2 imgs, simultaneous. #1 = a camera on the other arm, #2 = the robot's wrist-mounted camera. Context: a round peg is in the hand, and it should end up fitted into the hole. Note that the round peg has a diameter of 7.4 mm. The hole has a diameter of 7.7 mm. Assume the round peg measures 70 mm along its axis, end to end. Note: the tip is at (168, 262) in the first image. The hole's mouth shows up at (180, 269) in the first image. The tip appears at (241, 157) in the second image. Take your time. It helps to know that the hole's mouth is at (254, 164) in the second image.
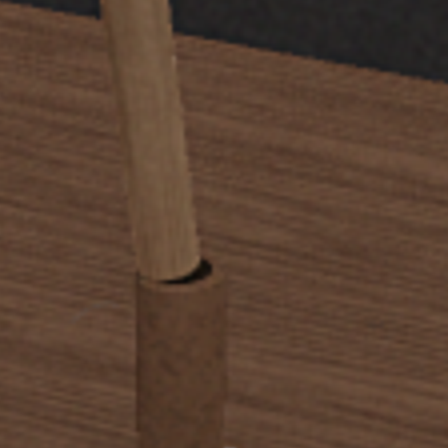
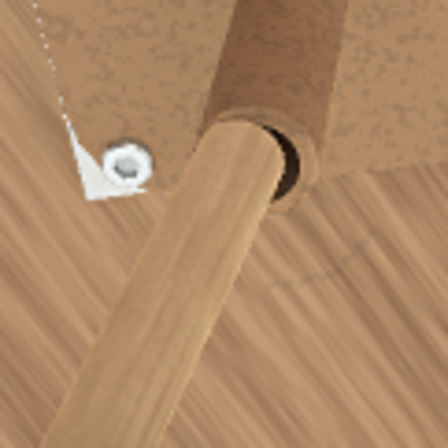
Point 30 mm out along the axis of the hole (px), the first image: (178, 35)
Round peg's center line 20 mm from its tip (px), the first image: (149, 119)
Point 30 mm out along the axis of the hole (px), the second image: (203, 378)
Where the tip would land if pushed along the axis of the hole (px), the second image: (242, 153)
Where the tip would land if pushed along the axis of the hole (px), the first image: (168, 267)

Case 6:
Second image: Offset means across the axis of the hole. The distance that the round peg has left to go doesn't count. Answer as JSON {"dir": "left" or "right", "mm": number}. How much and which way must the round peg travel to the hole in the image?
{"dir": "right", "mm": 1.2}

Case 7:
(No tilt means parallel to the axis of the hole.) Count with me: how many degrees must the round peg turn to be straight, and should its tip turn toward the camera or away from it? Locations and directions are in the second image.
6.2 degrees, away from the camera.

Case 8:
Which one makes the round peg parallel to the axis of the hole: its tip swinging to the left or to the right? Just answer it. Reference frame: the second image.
Left

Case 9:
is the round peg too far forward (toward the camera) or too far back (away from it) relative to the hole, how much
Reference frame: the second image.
too far forward, 0.8 mm

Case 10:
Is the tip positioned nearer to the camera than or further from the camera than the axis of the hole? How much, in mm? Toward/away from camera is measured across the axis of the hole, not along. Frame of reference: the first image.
0.5 mm further
